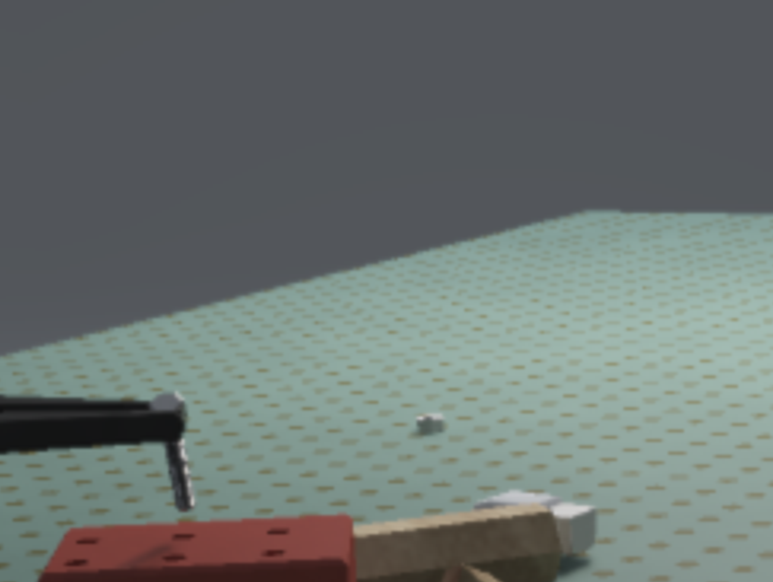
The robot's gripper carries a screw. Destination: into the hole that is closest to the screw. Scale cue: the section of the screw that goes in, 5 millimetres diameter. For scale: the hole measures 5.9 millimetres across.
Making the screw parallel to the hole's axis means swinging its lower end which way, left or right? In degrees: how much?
5 degrees left
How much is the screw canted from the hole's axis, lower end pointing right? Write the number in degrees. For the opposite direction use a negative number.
+5
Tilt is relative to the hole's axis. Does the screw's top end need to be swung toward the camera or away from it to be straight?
The top end needs to be swung away from the camera.
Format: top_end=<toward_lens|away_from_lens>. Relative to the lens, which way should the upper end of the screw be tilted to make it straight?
top_end=away_from_lens
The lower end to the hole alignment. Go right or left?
Left
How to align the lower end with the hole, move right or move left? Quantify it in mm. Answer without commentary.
1 mm left
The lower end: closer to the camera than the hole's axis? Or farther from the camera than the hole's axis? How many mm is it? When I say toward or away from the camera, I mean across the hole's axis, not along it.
Hard to tell from this view: somewhere between 5 mm closer and 10 mm farther. I'd look again from closer, or from another side.
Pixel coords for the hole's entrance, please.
(183, 536)
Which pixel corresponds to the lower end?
(185, 506)
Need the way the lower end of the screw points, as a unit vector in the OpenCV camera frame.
[0.06, 0.72, 0.69]
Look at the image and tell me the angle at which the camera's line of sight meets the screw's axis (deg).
53
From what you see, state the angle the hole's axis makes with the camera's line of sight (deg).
77
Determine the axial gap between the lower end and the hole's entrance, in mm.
7
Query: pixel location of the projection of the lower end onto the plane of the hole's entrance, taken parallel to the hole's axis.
(188, 535)
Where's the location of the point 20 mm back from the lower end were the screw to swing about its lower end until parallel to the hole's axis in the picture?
(178, 425)
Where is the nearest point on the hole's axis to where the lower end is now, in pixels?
(180, 507)
